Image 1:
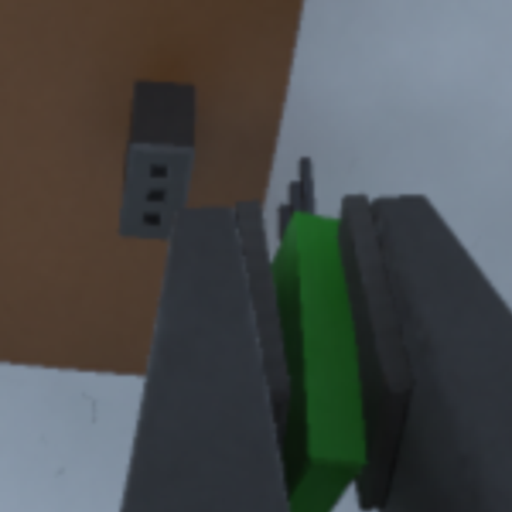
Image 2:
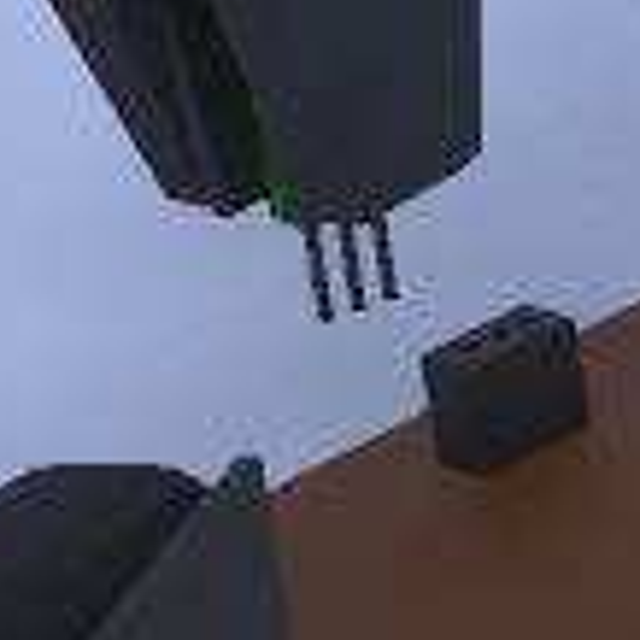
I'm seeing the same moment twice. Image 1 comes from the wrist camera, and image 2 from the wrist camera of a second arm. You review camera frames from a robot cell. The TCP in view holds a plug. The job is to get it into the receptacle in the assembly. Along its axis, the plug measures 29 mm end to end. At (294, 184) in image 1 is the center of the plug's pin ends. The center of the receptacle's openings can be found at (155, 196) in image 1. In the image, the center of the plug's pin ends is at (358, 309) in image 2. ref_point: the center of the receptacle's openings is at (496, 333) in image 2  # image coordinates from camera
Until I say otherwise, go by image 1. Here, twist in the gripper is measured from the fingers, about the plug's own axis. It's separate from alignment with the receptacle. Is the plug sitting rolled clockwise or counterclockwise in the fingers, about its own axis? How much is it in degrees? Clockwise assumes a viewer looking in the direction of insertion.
clockwise, 14°
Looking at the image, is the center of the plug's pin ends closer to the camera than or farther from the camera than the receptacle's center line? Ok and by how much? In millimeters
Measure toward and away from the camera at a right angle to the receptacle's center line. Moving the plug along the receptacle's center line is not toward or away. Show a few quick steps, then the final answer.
Image 1: tip at (294, 184), receptacle at (155, 196)
Image 2: tip at (358, 309), receptacle at (496, 333)
Let g be the gap along the axis, d the offset away from image 1's camera, and s the offset to the right in image 1
s ≈ 10.5 mm
In image 1 it looks -1.1 mm out along the axis: 0.67 g + 0.74 d - 0.05 s = -1.1
In image 2 it looks 3.0 mm out along the axis: 0.92 g + 0.3 d + 0.26 s = 3.0
Solving: g = 0.8 mm, d = -1.5 mm
Answer: closer, 1.5 mm
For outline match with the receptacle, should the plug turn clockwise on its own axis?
no
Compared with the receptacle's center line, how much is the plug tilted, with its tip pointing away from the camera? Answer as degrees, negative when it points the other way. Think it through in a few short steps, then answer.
If it were straight, the plug would be seen about 42° from end-on
It's seen about 44° from end-on
Its back end leans 44 - 42 = 2° farther from the camera, so its tip points closer to the camera
Answer: -2
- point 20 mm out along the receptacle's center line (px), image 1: (144, 391)
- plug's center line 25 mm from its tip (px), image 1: (310, 448)
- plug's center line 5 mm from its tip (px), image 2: (347, 242)
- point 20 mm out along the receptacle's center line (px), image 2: (447, 58)
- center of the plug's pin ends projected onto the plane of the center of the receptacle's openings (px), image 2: (360, 319)
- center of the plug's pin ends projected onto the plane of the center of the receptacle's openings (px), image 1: (293, 178)
